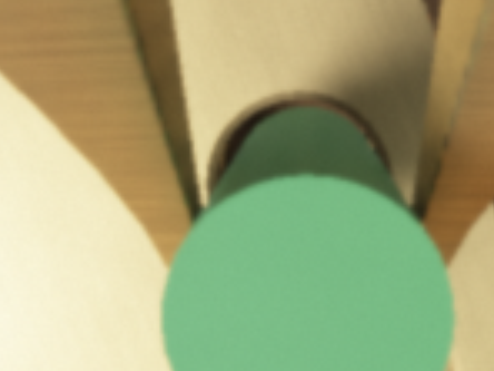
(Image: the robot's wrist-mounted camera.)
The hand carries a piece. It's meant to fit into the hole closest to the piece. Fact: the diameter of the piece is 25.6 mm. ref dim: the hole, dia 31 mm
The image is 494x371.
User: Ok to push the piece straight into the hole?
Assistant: Yes. It's lined up and straight, so guide it straight in.
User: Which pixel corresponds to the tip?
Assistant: x=306, y=177
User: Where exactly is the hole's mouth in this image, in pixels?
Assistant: x=298, y=184
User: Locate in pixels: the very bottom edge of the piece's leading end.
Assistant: x=306, y=247
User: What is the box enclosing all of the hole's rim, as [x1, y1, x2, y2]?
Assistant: [214, 99, 383, 266]
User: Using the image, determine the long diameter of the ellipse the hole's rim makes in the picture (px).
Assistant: 169
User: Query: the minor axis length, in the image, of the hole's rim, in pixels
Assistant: 165
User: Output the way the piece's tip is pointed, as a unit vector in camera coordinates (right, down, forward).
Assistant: [0.00, -0.31, 0.95]
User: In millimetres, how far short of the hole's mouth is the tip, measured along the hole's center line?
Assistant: Hard to tell from nearly end-on: roughly 0 to 15 mm. A look from the side would settle it.
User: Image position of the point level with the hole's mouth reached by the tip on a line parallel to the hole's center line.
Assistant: x=306, y=175
